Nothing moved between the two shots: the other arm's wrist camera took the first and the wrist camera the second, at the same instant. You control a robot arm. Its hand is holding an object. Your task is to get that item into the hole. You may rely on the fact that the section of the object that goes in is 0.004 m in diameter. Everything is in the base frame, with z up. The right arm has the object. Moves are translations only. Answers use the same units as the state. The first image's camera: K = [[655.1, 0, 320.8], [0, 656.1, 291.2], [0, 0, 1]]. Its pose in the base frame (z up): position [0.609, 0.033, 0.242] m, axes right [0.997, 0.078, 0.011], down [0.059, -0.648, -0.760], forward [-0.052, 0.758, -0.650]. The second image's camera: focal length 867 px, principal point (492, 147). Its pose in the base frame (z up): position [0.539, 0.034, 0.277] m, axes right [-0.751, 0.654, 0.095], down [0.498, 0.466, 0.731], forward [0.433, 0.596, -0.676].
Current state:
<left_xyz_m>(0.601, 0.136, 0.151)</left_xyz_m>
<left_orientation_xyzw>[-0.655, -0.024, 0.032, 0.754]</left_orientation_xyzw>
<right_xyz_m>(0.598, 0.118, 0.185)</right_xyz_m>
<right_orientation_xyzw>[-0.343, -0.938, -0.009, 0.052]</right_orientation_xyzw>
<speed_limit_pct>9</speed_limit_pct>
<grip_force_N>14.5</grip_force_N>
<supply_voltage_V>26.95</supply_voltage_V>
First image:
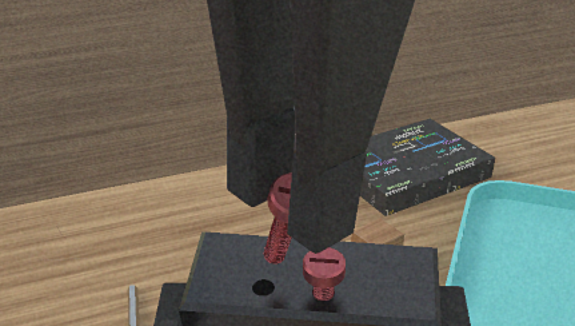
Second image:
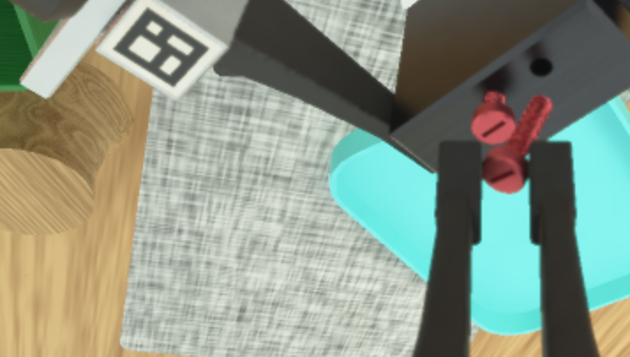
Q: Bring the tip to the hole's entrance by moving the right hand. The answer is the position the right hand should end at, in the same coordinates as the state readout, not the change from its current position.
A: (0.596, 0.117, 0.178)
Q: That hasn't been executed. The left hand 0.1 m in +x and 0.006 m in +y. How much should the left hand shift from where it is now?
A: (0.100, 0.006, 0.000)
